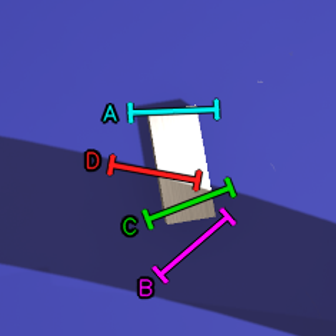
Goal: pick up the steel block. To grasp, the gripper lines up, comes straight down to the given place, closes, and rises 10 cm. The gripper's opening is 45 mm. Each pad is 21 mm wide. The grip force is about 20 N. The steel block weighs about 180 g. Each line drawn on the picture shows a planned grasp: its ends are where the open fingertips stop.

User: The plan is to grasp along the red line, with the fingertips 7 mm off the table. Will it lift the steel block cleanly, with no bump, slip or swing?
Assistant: No
